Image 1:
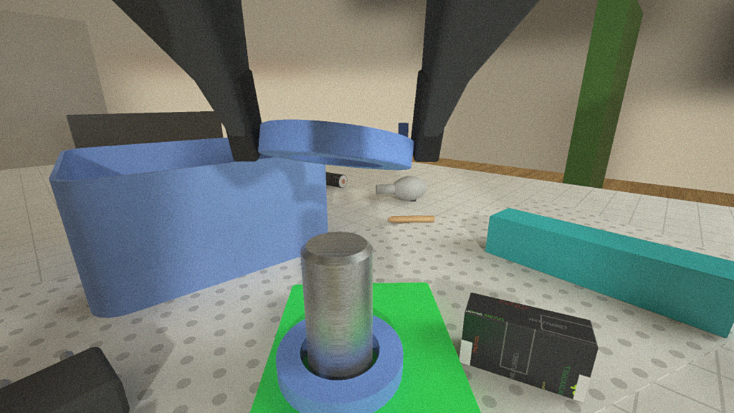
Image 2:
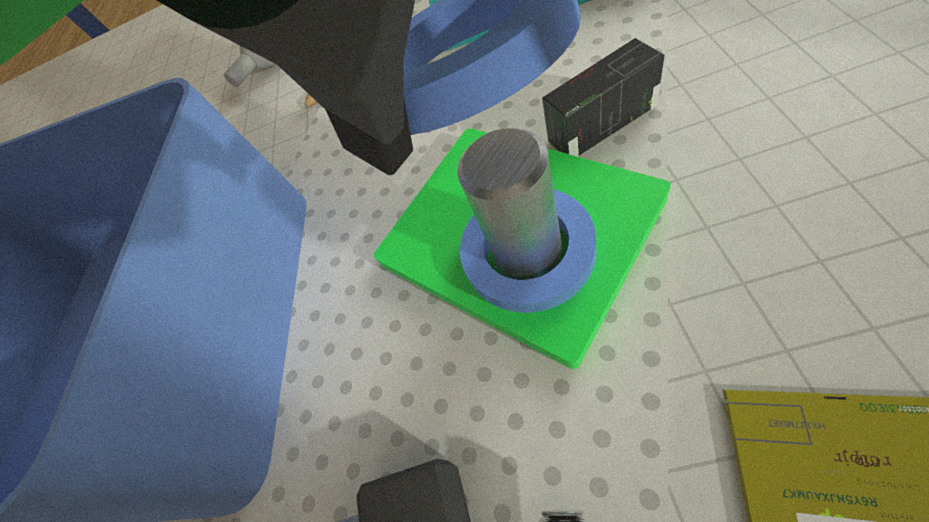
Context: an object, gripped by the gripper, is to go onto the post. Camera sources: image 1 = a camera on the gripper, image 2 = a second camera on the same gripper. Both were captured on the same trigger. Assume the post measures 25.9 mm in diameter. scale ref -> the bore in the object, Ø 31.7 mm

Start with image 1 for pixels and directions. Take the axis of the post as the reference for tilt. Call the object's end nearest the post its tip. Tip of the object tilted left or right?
Left

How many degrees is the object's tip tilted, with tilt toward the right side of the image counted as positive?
-7°

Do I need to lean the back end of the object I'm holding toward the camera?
Yes.

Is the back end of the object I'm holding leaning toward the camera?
No.

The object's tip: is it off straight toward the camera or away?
Toward, by 14°.

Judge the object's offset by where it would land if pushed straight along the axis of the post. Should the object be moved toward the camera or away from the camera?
toward the camera

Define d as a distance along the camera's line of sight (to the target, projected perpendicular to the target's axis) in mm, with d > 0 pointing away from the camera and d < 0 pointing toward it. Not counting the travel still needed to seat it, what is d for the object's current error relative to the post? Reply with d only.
3

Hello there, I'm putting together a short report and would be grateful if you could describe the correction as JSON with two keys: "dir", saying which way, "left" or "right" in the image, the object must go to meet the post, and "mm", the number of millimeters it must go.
{"dir": "left", "mm": 1}

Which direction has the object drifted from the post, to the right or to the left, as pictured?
It has drifted to the right.
